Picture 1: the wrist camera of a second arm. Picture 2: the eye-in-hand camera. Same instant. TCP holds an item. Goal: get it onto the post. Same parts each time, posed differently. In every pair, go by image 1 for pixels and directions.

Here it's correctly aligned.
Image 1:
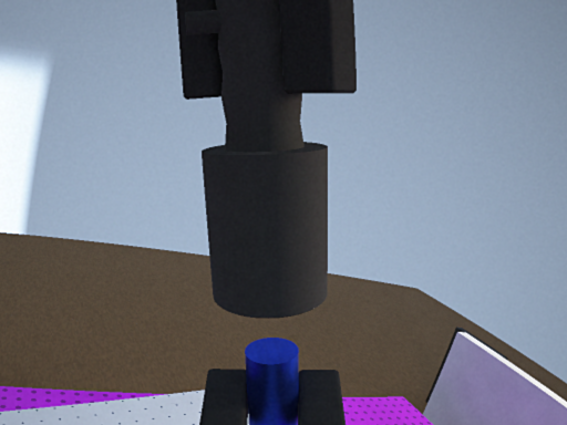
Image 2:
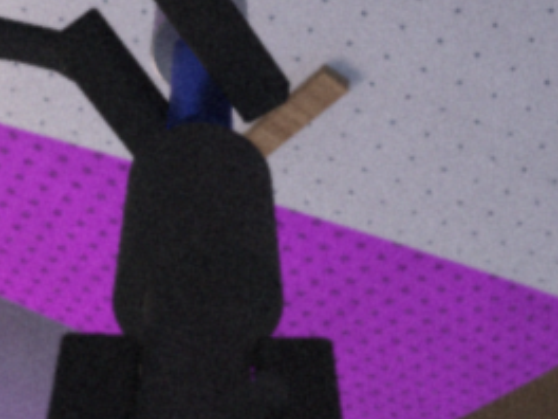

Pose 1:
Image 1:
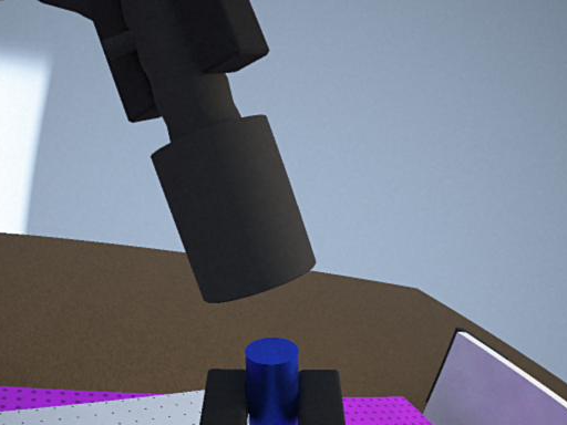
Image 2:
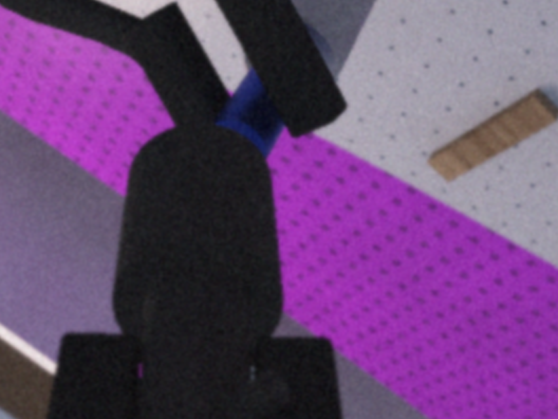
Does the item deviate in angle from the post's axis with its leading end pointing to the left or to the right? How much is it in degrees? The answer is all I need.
Right, 16.5 deg
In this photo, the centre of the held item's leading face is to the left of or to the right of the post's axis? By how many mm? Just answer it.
Left, 2 mm
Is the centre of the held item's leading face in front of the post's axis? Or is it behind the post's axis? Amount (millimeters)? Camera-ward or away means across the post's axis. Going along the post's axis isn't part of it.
In front, 2 mm
